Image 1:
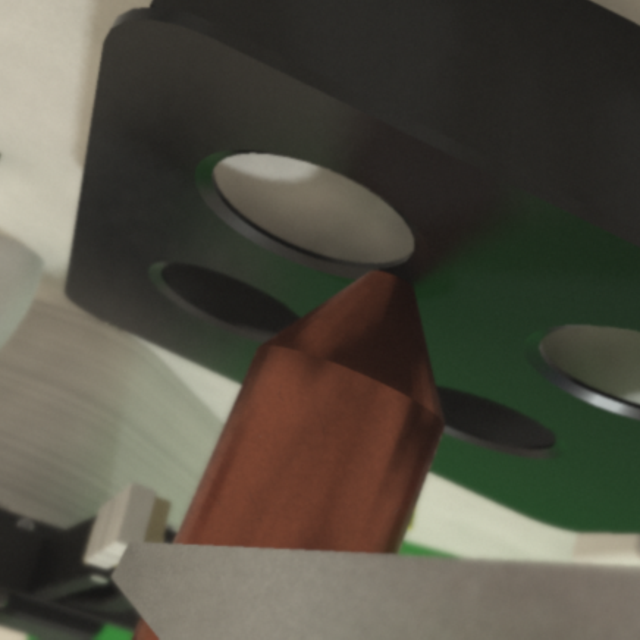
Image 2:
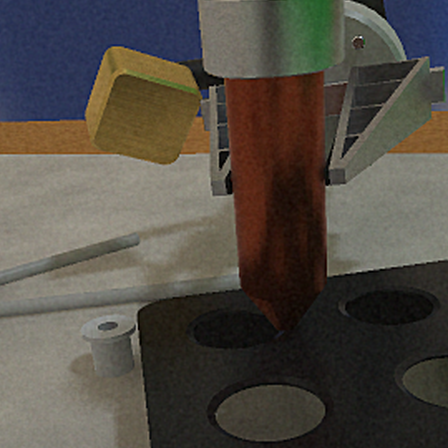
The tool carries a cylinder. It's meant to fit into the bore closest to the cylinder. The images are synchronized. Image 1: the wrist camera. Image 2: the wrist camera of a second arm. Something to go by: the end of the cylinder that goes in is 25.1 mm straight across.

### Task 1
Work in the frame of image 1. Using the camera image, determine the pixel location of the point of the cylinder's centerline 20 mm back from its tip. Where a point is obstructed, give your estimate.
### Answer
[334, 425]
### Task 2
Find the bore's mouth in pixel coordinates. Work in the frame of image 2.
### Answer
[236, 326]
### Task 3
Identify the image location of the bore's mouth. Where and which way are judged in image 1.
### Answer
[308, 220]
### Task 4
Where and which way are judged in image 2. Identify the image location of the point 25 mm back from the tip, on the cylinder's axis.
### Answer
[281, 249]
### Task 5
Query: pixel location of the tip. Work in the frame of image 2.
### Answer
[285, 325]
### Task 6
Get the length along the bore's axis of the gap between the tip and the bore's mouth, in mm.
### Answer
0.5
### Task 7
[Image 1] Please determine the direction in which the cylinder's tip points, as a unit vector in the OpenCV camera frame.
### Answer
[0.40, -0.87, 0.28]
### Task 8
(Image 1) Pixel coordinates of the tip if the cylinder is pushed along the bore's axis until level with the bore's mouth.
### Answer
[392, 278]
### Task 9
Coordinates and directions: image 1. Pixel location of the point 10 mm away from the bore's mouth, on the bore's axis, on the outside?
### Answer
[279, 291]
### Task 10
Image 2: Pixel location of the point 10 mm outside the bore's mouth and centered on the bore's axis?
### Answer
[233, 295]
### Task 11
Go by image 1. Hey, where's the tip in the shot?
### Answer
[391, 281]
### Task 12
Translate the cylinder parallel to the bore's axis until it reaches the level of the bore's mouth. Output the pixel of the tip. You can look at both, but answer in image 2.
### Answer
[285, 326]
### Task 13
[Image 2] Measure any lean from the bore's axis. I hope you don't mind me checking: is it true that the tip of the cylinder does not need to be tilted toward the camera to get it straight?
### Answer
No
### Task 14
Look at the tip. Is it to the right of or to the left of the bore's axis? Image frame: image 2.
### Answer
Right
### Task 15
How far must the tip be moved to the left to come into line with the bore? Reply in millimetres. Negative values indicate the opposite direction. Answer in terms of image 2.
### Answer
14.6
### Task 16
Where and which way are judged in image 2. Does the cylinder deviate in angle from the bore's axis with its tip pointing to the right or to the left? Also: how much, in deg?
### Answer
1° left
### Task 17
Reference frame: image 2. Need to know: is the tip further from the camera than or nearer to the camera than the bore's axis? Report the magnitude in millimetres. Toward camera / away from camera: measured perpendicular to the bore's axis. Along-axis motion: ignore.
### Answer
2.9 mm nearer
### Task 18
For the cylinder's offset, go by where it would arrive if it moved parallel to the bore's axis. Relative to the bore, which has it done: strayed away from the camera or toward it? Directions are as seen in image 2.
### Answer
toward
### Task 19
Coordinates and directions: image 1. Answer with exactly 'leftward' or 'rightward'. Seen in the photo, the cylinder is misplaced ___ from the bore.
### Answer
rightward
